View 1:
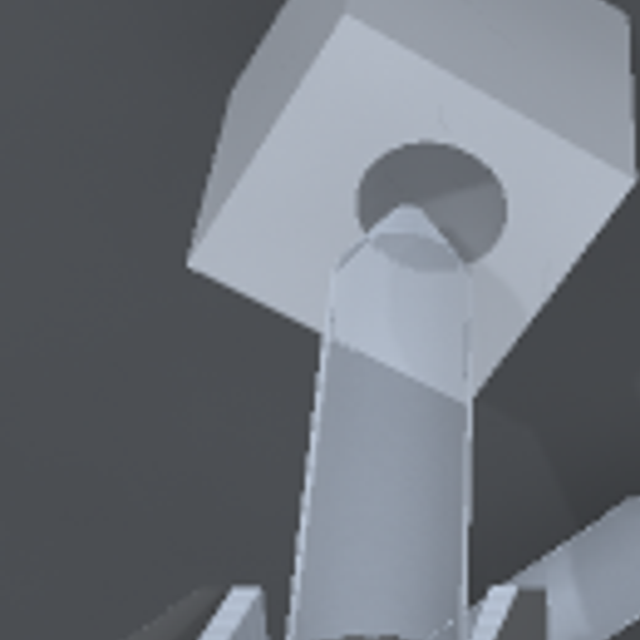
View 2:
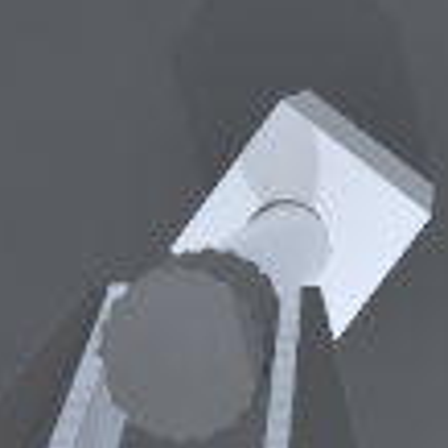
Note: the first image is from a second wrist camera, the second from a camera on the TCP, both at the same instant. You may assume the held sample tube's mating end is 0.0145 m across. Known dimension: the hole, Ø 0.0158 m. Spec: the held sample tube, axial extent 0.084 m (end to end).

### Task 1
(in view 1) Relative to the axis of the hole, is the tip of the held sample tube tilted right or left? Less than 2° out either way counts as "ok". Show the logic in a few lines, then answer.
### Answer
Tip at (408, 219)
50 mm back along its center line: (384, 542)
If it were straight, that would be at (373, 527)
The difference has a component of 12.5 px right
At about 11.72 px/mm, that's 12.5 / 11.72 = 1.1 mm
Its back end leans asin(1.1 / 50) = 1° that way, so its tip points left
So: ok
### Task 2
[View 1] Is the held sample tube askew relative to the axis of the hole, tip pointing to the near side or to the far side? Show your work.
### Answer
Tip at (408, 219)
50 mm back along its center line: (384, 542)
If it were straight, that would be at (373, 527)
The difference has a component of 14.5 px to the far side
At about 8.77 px/mm, that's 14.5 / 8.77 = 1.7 mm
Its back end leans asin(1.7 / 50) = 2° that way, so its tip points to the near side
So: Near side
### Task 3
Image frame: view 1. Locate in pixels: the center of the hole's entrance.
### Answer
(432, 208)
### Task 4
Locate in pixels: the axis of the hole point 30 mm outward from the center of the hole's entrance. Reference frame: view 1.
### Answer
(415, 377)
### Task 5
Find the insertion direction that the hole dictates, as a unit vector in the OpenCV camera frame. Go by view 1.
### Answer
[-0.09, -0.63, 0.77]
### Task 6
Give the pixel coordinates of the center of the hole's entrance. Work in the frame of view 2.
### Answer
(285, 241)
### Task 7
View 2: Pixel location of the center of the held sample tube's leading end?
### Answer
(299, 236)
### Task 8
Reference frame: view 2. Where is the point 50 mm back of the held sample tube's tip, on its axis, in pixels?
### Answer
(244, 290)
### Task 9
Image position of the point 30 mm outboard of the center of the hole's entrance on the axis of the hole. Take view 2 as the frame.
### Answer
(256, 278)
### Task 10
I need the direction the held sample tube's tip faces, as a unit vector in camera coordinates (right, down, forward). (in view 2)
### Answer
[0.11, 0.02, 0.99]
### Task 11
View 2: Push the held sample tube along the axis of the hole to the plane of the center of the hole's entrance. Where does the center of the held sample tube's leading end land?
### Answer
(299, 236)
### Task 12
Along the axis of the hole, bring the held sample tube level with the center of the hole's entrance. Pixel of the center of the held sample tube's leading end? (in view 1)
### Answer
(408, 218)
